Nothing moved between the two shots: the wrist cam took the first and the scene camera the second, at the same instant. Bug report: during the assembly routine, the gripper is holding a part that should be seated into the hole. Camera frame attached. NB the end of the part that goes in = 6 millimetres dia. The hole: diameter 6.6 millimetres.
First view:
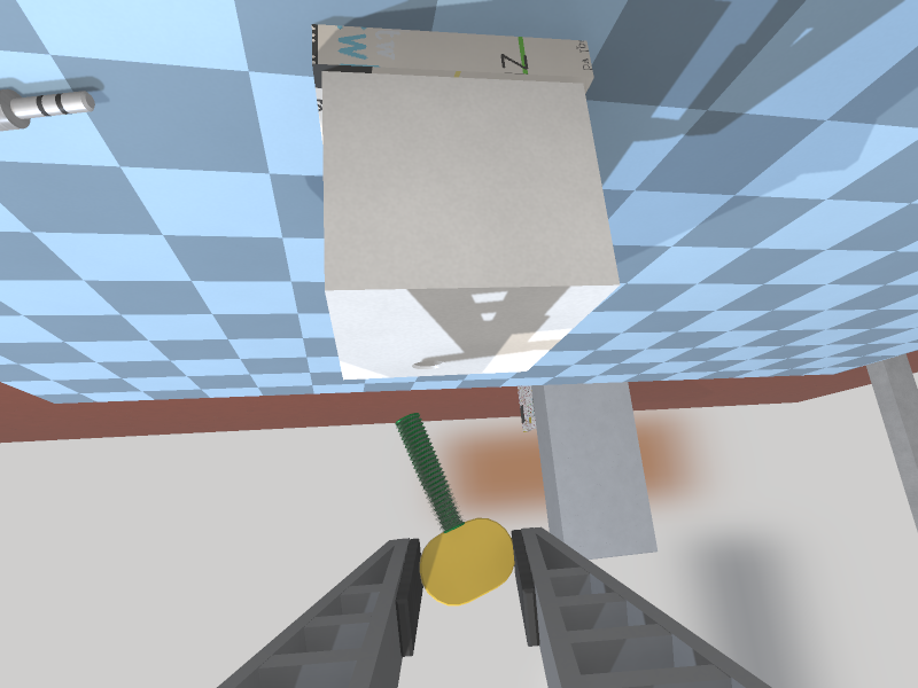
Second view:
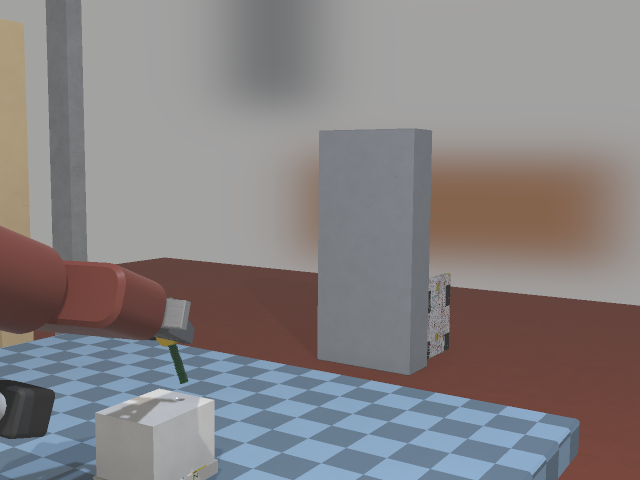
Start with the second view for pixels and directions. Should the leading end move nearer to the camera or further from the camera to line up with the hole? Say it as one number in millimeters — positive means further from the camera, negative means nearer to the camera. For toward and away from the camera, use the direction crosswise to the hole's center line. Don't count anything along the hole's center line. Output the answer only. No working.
4.9

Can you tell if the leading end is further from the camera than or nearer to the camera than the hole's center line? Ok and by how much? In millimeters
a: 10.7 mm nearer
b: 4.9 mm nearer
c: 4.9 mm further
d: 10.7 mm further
b

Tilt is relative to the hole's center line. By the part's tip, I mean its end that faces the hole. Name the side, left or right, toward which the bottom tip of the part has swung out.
right

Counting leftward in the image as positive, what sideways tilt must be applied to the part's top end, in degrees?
-17.2°

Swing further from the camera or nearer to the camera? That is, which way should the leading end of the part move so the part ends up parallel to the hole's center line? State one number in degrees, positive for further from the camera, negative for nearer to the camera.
9.5
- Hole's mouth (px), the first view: (428, 365)
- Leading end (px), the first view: (406, 418)
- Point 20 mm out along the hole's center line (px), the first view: (434, 453)
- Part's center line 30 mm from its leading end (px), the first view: (463, 551)
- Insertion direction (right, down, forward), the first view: [-0.08, -0.95, 0.29]
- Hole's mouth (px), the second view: (179, 399)
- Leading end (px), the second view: (184, 382)
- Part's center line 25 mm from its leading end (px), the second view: (172, 344)
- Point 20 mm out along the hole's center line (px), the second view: (178, 368)
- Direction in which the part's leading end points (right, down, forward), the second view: [0.31, 0.95, 0.00]
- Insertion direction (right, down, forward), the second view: [-0.01, 1.00, 0.10]
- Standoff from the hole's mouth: 12.2 mm
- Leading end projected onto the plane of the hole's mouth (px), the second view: (184, 401)
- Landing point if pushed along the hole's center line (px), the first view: (403, 364)
